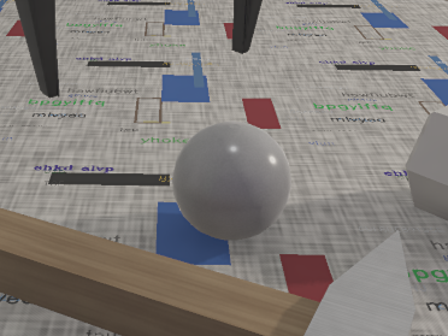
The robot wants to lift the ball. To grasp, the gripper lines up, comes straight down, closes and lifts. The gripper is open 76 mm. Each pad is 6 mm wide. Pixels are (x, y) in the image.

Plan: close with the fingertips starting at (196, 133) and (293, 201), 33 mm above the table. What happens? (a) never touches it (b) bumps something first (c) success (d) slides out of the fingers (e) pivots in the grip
c
